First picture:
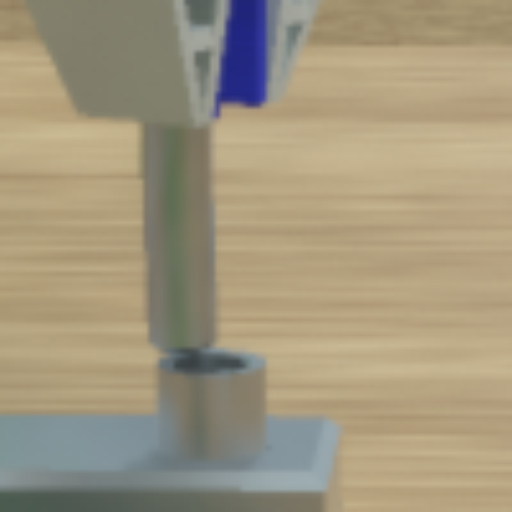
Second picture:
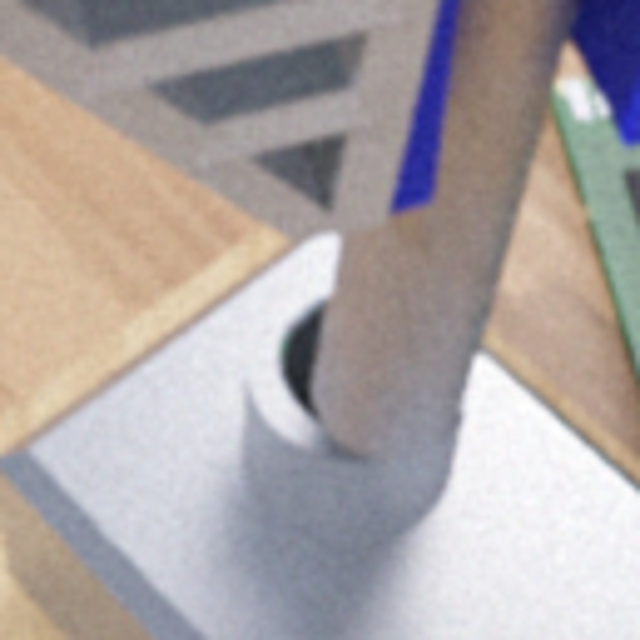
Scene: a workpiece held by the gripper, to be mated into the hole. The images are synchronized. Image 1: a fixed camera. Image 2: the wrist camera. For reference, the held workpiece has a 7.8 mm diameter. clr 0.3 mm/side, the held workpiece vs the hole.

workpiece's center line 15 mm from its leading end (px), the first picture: (178, 215)
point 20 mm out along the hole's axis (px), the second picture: (395, 128)
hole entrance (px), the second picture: (361, 360)
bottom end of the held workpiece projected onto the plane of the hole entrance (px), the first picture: (183, 359)
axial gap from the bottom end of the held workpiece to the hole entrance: 1.4 mm
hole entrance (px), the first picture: (211, 362)
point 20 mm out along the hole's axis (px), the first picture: (208, 185)
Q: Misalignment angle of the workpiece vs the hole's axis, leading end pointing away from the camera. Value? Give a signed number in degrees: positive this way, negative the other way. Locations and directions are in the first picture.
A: 2
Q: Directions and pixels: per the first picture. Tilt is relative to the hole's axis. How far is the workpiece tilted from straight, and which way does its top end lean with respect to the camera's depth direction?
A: 2 degrees, top end toward the camera
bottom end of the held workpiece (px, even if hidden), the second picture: (387, 401)
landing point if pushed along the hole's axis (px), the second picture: (384, 415)
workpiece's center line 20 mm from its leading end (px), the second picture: (440, 167)
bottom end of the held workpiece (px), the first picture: (183, 346)
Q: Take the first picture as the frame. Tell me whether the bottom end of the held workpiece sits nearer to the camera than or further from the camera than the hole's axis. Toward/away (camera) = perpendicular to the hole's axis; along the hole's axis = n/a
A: further
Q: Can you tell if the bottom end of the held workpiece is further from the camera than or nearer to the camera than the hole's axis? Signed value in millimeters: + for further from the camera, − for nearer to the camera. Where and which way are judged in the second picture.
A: -3.1
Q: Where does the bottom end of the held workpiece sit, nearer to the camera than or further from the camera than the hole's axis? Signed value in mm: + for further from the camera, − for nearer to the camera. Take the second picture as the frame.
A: -3.1
